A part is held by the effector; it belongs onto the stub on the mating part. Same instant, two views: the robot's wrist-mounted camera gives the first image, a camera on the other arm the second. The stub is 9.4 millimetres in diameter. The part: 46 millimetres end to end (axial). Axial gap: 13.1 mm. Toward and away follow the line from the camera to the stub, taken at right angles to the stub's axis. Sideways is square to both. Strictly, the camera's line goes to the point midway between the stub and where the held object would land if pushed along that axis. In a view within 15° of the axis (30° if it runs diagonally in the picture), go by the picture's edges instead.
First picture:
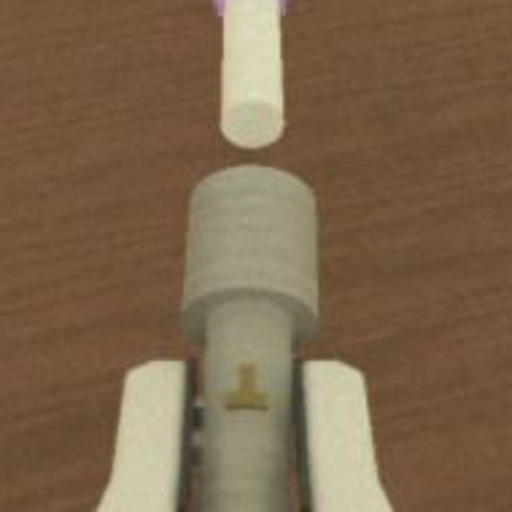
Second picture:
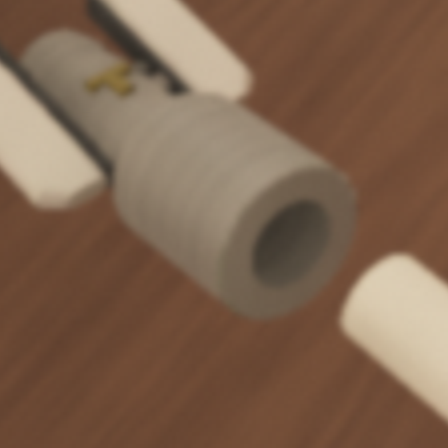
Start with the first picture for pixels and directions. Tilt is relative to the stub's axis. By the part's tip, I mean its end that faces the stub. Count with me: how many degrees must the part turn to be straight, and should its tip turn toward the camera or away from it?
9 degrees, away from the camera.
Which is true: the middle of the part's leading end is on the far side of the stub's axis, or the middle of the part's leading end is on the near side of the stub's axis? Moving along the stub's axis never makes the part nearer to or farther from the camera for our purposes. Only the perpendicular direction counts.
Far side
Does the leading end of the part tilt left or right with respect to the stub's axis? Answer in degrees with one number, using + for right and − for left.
2
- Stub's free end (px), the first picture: (252, 124)
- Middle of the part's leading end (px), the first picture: (252, 203)
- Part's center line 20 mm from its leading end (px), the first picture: (249, 331)
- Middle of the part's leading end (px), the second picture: (291, 244)
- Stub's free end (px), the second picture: (379, 296)
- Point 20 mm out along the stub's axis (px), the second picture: (246, 186)
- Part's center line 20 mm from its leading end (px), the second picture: (180, 162)
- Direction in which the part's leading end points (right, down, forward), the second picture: [0.70, 0.43, -0.57]
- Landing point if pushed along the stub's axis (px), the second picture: (379, 317)
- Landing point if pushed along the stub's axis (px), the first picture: (252, 140)
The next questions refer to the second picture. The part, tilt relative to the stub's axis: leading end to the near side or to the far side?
Near side
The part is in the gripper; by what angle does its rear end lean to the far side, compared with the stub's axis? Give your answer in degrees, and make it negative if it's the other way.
8
